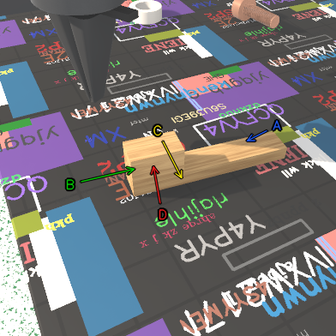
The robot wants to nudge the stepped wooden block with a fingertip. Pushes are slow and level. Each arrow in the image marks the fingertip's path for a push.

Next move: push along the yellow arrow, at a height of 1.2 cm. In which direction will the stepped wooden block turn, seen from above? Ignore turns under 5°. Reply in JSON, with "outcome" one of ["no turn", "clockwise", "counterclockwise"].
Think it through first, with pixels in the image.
The push goes from [162, 141] to [181, 177].
In the image, it goes mostly down.
The center of mass is at [188, 160].
The push's line passes left of the center of mass.
Pushing down, left of the center of mass, turns it counterclockwise.
Answer: {"outcome": "counterclockwise"}
